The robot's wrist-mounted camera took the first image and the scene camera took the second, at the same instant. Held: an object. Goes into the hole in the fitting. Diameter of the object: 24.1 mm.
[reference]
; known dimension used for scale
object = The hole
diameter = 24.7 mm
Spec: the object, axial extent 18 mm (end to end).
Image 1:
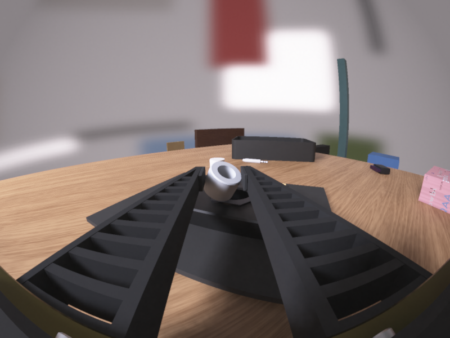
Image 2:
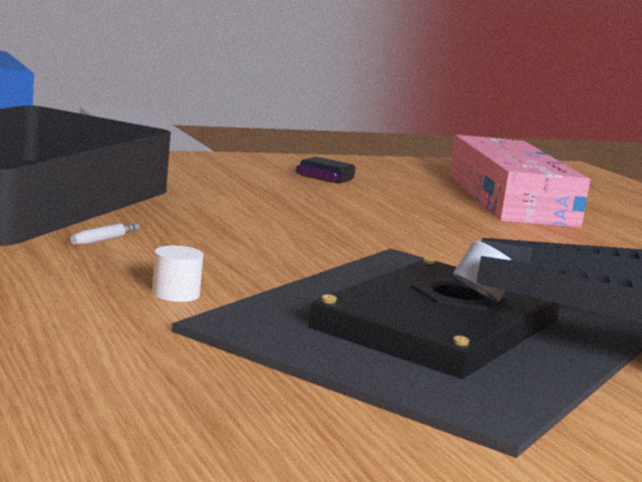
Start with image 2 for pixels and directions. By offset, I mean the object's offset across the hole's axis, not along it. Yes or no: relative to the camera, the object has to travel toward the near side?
No

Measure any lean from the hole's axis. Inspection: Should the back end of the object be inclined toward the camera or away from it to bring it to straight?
The back end should be inclined 23° toward the camera.

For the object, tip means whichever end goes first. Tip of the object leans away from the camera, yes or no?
No

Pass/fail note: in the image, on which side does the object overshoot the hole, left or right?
Right

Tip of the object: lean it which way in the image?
Right

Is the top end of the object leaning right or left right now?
Right

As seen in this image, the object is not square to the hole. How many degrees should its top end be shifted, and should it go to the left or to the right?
22 degrees, to the left
